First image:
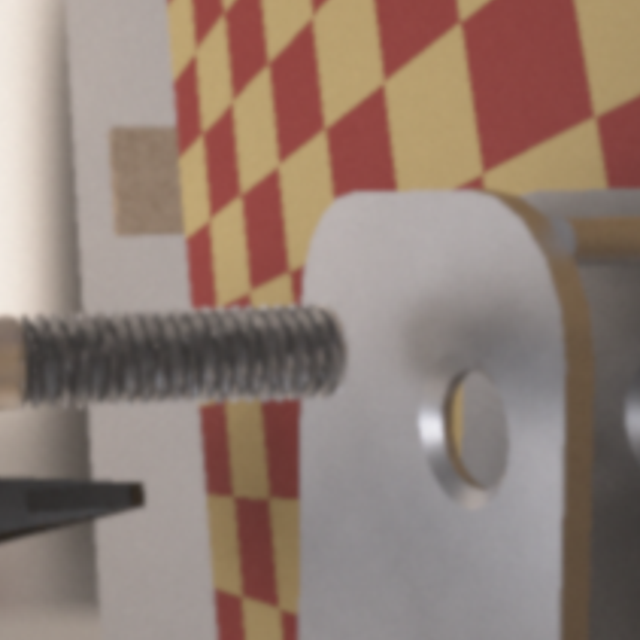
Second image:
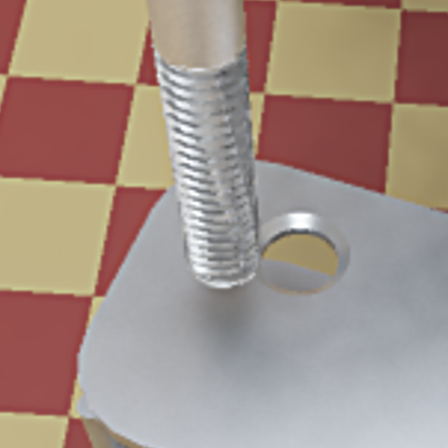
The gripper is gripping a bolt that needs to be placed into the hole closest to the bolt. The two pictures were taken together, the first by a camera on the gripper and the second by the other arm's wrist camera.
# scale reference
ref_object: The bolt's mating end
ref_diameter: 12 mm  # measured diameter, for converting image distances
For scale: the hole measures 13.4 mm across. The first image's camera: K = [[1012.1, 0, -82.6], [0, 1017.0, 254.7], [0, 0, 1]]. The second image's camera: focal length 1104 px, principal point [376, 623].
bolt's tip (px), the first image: [327, 350]
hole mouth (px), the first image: [461, 429]
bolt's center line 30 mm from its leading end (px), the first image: [92, 359]
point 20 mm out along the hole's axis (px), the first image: [288, 433]
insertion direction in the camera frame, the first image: [1.00, -0.01, 0.04]
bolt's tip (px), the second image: [224, 260]
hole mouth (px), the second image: [299, 253]
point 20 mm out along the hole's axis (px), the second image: [293, 165]
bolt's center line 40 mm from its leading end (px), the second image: [199, 36]
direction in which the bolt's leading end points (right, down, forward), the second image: [-0.05, 0.40, 0.92]
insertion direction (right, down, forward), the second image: [-0.02, 0.37, 0.93]
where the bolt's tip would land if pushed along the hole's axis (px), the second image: [230, 299]
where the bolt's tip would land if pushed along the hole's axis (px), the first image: [403, 349]
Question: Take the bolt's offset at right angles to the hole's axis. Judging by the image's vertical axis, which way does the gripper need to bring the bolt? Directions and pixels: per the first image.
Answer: Down
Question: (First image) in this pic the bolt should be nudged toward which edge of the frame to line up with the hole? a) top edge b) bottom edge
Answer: b
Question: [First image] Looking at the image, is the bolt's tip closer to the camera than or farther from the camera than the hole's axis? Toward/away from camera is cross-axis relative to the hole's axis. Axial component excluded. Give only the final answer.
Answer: farther
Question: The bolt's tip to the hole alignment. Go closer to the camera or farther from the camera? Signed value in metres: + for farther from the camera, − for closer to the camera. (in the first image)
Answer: -0.011
